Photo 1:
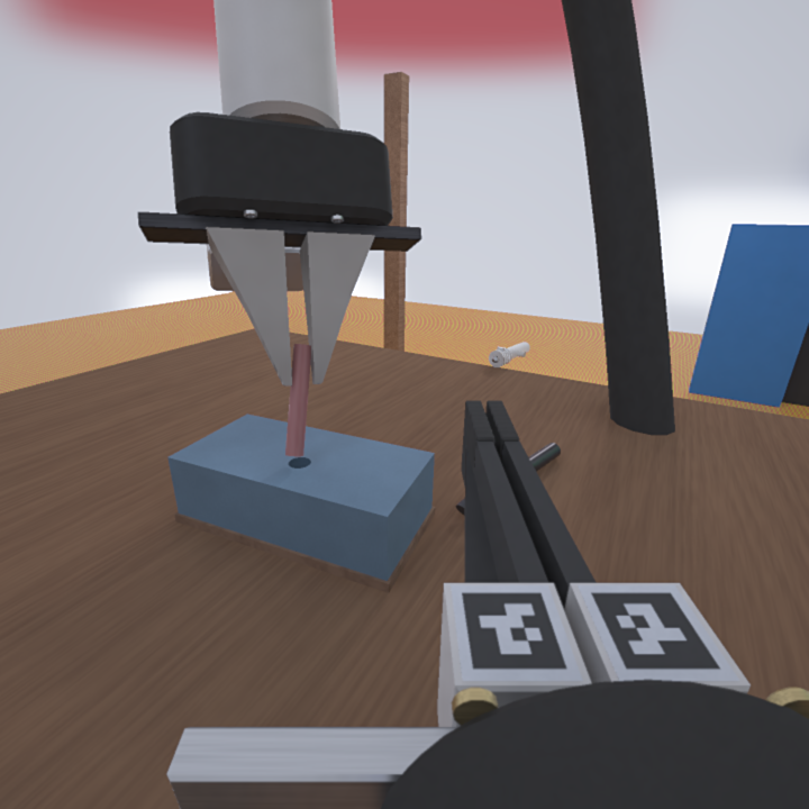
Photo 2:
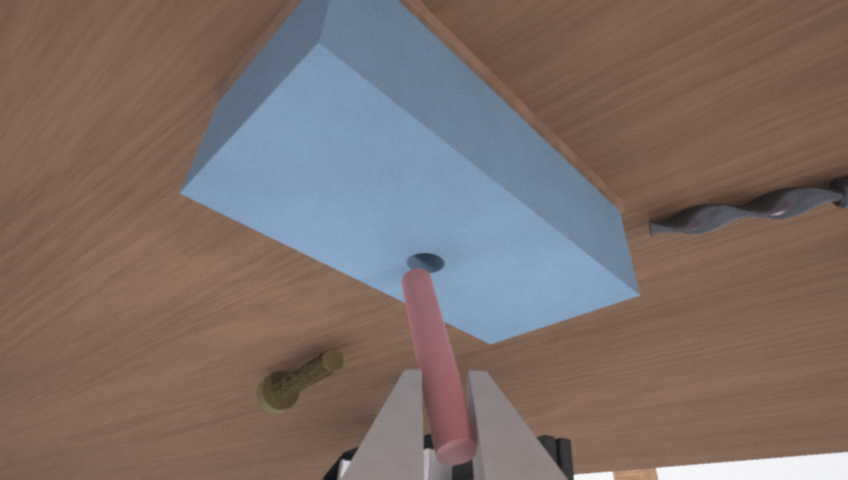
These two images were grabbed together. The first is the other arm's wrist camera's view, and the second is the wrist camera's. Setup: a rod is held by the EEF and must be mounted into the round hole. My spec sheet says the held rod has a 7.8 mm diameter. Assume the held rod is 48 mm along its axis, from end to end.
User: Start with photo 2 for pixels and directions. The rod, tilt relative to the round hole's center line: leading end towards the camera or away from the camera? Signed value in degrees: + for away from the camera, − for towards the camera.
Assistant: 21
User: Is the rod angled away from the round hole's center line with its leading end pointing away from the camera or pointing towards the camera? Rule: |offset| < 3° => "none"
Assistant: away
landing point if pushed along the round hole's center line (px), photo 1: [295, 464]
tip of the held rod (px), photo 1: [294, 455]
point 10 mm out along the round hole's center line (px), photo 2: [424, 297]
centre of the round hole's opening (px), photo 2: [425, 263]
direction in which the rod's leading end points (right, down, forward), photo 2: [-0.16, -0.56, 0.81]
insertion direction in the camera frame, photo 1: [-0.02, 0.93, 0.37]
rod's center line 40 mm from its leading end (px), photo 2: [448, 415]
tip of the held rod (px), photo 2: [416, 280]
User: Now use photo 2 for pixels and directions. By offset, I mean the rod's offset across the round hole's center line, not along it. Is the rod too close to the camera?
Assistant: No.
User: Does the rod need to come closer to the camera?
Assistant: Yes.
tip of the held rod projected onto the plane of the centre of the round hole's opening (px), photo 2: [417, 265]
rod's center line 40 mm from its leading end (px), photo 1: [301, 362]
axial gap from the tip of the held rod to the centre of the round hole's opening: 4.6 mm
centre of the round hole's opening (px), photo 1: [299, 462]
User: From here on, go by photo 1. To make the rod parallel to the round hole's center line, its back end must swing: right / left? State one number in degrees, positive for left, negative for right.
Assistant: 9
